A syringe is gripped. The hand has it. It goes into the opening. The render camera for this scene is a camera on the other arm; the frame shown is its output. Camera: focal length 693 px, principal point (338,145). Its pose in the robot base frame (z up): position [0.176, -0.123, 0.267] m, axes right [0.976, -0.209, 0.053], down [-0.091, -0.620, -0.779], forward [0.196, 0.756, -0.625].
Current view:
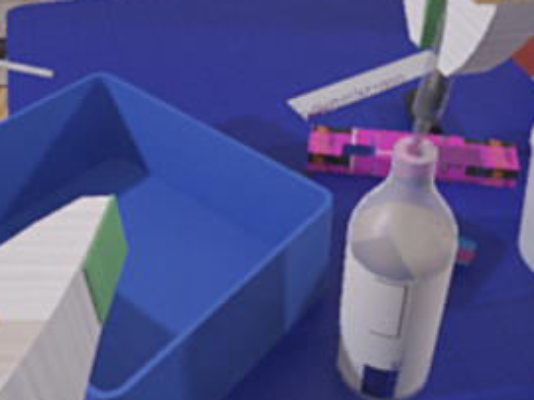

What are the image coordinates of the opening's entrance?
(416,150)
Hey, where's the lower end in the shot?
(417,139)
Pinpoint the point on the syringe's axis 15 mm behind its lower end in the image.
(428,107)
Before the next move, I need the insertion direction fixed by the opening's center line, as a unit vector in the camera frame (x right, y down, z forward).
[-0.05, 0.78, 0.62]
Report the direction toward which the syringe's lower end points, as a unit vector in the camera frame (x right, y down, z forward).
[-0.15, 0.68, 0.72]
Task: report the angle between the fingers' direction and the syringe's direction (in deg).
9
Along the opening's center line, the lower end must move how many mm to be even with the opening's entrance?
2.9 mm
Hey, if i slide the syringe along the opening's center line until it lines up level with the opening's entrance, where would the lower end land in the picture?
(416,146)
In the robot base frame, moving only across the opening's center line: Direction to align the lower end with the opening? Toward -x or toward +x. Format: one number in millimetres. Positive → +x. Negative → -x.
-0.7
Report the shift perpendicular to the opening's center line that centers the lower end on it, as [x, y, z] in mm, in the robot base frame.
[-0.7, -1.9, 0.0]
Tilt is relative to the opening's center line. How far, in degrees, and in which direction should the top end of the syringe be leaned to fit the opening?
7° to the left
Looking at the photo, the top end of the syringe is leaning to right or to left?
right
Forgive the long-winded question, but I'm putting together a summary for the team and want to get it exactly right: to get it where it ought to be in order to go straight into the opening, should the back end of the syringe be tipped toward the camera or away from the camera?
Away
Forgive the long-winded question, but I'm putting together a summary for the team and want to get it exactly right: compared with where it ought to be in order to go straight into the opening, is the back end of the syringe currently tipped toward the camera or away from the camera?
Toward
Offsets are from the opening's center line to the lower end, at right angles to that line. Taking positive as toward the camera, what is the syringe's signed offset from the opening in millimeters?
-2.0 mm
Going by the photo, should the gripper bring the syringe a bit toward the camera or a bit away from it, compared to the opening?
A bit toward the camera, 2.0 mm.
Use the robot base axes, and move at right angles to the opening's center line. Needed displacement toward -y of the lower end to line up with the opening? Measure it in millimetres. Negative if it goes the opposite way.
1.9
